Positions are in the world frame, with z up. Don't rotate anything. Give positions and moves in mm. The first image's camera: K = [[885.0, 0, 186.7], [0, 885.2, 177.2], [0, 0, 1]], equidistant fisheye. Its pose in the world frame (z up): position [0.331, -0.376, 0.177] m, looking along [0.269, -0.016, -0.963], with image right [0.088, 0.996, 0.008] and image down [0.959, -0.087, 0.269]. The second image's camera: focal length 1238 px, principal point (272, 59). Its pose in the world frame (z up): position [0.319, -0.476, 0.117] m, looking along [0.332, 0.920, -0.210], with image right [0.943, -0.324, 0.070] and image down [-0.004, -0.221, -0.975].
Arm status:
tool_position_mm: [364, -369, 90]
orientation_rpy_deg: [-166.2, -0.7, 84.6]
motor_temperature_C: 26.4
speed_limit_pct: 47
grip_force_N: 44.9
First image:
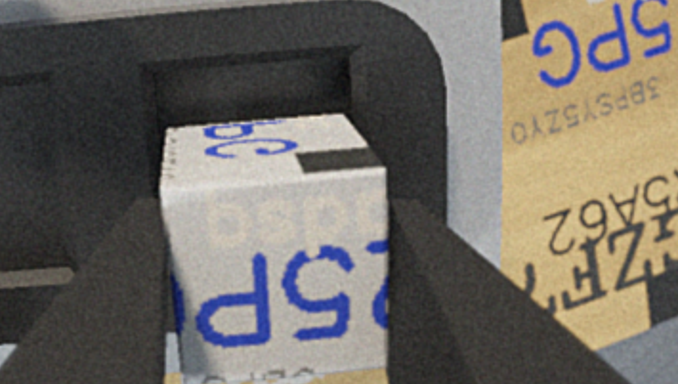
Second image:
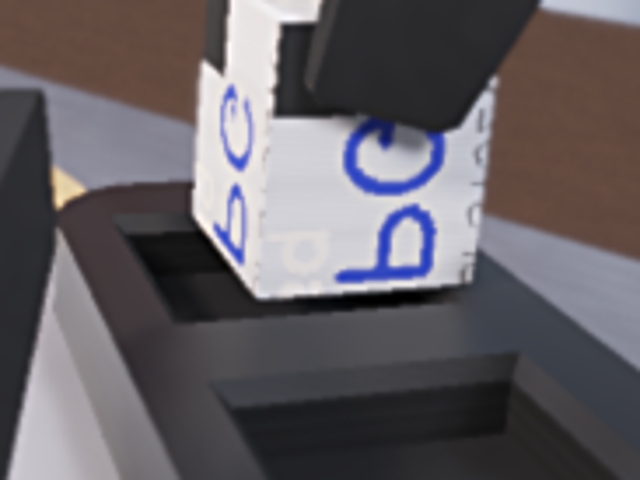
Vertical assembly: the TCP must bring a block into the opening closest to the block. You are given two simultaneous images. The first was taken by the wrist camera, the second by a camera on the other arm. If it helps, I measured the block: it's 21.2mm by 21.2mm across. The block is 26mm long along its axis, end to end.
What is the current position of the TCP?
[364, -369, 90]
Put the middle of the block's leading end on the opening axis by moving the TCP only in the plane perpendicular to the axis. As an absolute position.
[359, -369, 90]
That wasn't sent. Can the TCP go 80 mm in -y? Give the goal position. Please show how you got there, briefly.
Now at [364, -369, 90]
Move by [0, -80, 0]
x: 364 + 0 = 364
y: -369 - 80 = -449
z: 90 + 0 = 90
Answer: [364, -449, 90]
